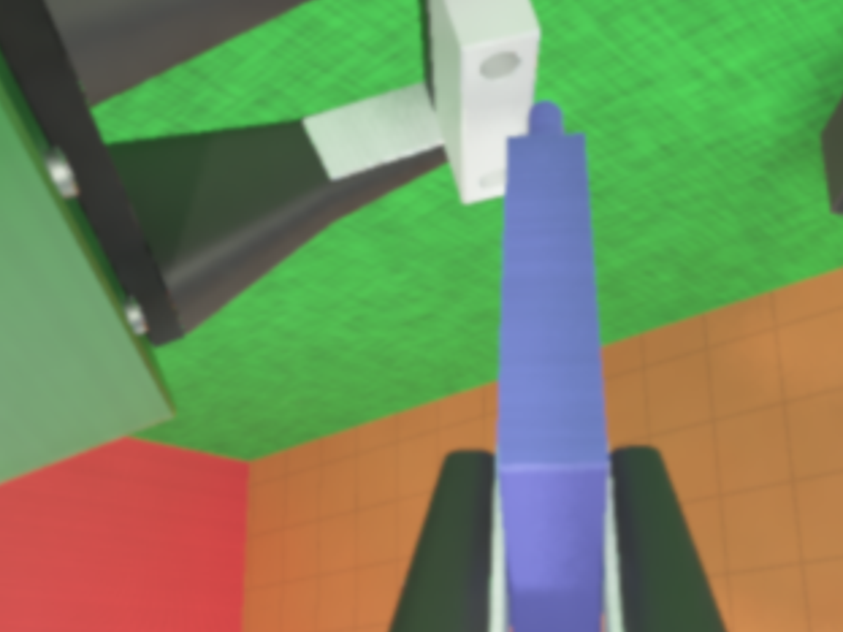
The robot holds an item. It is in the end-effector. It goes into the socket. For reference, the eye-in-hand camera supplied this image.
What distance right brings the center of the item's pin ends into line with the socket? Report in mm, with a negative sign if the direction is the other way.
-3

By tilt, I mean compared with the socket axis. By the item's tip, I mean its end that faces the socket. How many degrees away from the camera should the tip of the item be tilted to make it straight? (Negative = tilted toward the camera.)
-30.3°

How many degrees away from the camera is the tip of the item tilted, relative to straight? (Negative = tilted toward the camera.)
30.3°

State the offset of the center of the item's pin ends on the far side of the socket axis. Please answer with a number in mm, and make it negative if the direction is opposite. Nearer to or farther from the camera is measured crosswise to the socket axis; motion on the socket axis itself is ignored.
6

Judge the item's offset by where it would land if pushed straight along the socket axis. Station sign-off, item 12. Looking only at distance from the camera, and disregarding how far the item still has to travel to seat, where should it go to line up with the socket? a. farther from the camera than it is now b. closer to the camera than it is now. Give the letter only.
b

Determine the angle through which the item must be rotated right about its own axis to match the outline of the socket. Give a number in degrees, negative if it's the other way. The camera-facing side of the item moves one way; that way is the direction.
0.9
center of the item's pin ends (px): (546, 200)
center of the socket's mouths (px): (497, 129)
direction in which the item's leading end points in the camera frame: [-0.01, -0.73, 0.68]
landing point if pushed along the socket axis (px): (526, 143)
